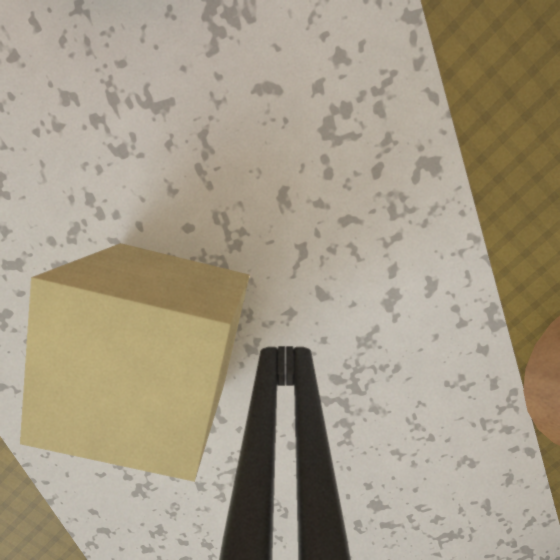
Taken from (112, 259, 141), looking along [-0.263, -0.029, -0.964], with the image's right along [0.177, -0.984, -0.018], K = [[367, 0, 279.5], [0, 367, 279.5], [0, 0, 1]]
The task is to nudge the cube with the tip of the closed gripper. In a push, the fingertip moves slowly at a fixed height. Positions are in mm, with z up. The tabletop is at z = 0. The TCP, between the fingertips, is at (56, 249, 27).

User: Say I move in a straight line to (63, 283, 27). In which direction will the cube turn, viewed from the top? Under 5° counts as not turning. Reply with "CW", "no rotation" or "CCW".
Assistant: CCW

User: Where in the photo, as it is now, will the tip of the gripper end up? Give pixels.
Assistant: (189, 316)

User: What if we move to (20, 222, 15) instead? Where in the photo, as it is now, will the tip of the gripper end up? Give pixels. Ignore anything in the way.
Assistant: (337, 429)
